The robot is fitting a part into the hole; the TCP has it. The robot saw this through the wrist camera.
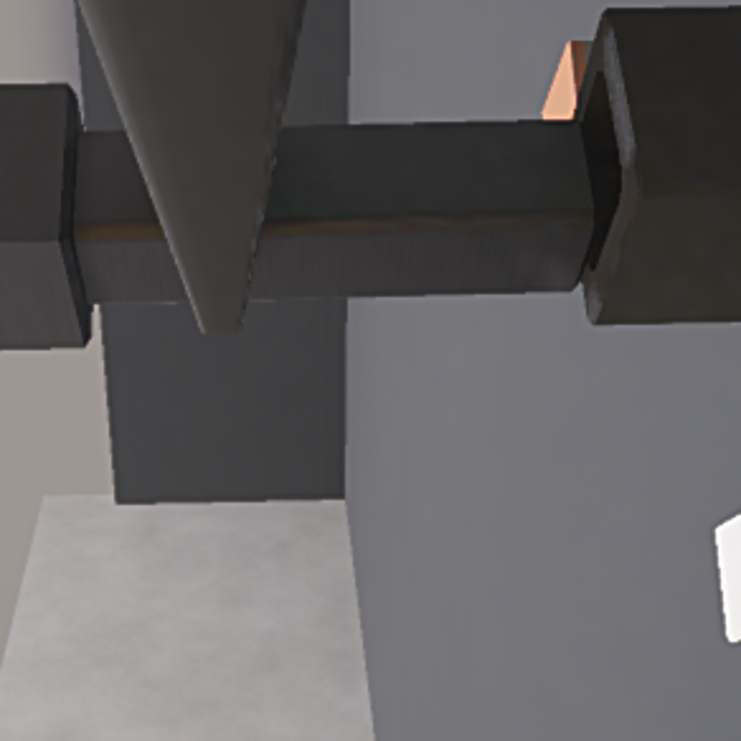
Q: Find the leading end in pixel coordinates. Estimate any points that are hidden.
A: (581, 206)
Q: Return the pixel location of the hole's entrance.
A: (595, 171)
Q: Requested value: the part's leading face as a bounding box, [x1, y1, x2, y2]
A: [562, 121, 601, 289]
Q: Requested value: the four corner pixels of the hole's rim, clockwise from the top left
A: (601, 55), (625, 186), (590, 282), (570, 159)
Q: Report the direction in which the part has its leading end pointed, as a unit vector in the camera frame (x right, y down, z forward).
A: [1.00, -0.03, 0.01]
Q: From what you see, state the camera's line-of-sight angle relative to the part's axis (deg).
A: 77
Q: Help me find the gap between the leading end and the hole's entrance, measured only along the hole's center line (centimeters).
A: 0.02
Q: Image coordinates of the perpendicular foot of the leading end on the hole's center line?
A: (594, 171)
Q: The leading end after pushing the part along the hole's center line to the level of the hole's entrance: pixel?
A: (582, 206)
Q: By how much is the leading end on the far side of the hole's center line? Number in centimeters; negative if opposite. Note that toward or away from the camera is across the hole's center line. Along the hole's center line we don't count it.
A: 0.64
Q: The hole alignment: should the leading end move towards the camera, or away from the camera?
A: towards
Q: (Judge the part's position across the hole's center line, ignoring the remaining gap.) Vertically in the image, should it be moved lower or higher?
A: Higher
